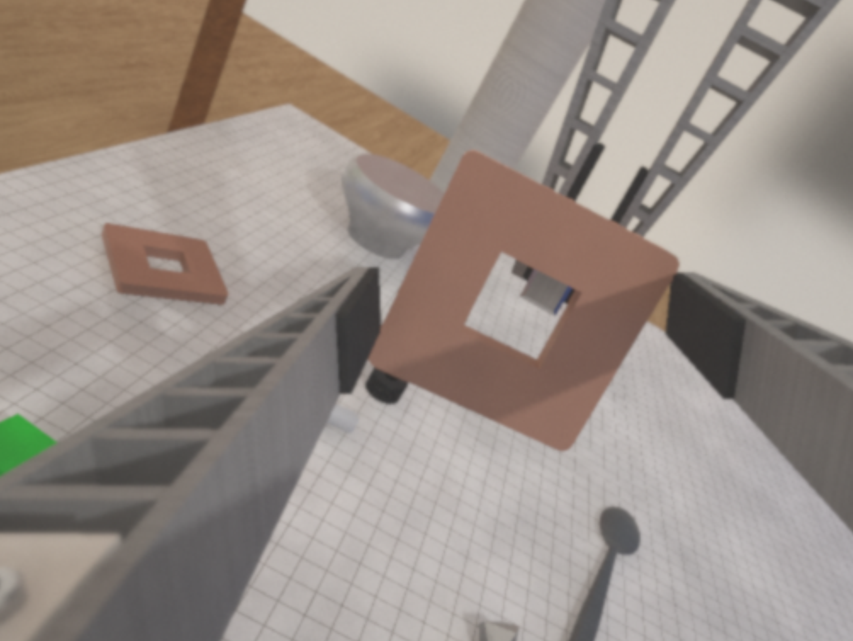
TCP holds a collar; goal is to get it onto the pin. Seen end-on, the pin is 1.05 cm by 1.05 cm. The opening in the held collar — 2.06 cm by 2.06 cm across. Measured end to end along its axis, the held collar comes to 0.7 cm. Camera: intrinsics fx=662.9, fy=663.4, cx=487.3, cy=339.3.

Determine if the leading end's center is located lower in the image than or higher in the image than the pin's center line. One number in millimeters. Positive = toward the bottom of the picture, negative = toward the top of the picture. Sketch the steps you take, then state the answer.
Leading end at (519, 304), pin at (546, 289)
Gap along the axis ≈ 8.4 mm
Pushed straight on, it lands at (523, 298)
Its miss has a component of 9.7 px toward the bottom of the picture
Scale that way ≈ 3.96 px/mm
Offset = 9.7 / 3.96 = 2.4 mm
Answer: 2.4
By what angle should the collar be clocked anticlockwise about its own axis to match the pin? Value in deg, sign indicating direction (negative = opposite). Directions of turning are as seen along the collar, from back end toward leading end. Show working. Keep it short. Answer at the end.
Across its leading end, its midline runs from (415, 253) to (617, 352)
Matched to the pin, that would run from (416, 252) to (616, 353)
So it's rolled about 1° anticlockwise
Answer: -1
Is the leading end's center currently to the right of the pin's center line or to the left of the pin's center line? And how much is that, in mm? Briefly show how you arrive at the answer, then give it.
Leading end at (519, 304), pin at (546, 289)
Gap along the axis ≈ 8.4 mm
Pushed straight on, it lands at (523, 298)
Its miss has a component of 22.9 px to the left
Scale that way ≈ 3.99 px/mm
Offset = 22.9 / 3.99 = 5.7 mm
Answer: 5.7 mm left
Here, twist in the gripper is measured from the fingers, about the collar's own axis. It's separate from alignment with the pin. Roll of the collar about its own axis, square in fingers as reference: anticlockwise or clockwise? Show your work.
Across its leading end, its midline runs from (415, 253) to (617, 352)
Square in the fingers, that would run from (405, 302) to (632, 306)
So it's rolled about 26° clockwise
Answer: Clockwise
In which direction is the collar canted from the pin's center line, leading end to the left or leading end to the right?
Left
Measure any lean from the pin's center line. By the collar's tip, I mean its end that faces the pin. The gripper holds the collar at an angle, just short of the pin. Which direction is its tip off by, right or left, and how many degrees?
Left, 12 degrees
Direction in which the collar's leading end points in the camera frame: [-0.02, -0.31, 0.95]
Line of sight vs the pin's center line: 11°
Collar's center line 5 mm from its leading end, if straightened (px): (515, 308)
